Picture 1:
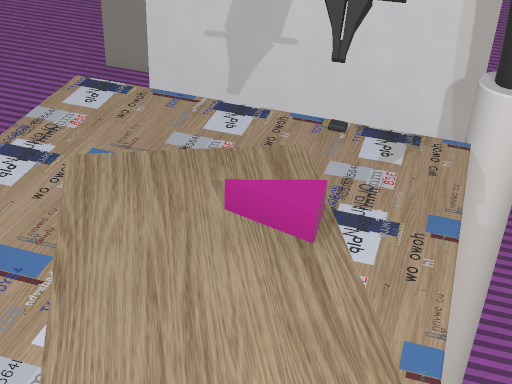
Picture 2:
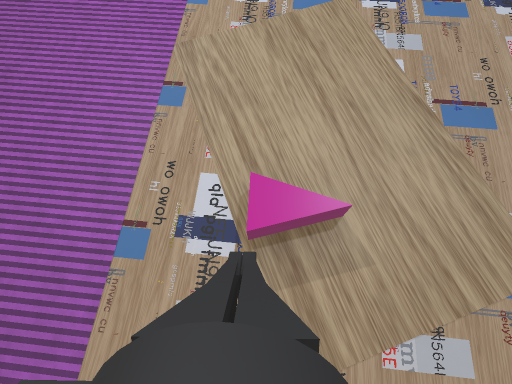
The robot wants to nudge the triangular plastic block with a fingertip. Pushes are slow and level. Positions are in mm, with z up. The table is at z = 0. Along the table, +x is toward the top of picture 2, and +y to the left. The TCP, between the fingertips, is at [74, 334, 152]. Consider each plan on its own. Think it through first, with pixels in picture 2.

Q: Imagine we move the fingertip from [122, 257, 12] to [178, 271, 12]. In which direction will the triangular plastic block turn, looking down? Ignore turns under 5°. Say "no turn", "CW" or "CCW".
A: Center of mass: [281, 208]
Path: [326, 234] to [309, 184]
Looking along the push, its line passes 38 mm right of the center of mass.
Pushing on the right turns it counterclockwise.
Answer: CCW

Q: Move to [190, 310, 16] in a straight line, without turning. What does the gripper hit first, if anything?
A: Path of the gripper's tip: [243, 262] to [274, 173]
Height above the table: 152 mm to 16 mm
After 147 mm, a finger hits the triangular plastic block at [265, 188].
Answer: The triangular plastic block

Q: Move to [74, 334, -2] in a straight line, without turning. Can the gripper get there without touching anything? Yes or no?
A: Path of the gripper's tip: [243, 262] to [252, 284]
Height above the table: 152 mm to -2 mm
After 149 mm, a finger hits the table at [251, 289].
Answer: No

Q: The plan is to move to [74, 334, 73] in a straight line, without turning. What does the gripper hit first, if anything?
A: Path of the gripper's tip: [243, 262] to [249, 277]
Height above the table: 152 mm to 73 mm
Nothing is in the way.
Answer: Nothing

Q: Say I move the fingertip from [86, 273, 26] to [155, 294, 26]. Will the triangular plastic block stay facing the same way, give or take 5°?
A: Center of mass: [281, 208]
Path: [317, 269] to [290, 200]
Looking along the push, its line passes 11 mm right of the center of mass.
Pushing on the right turns it counterclockwise.
Answer: No.
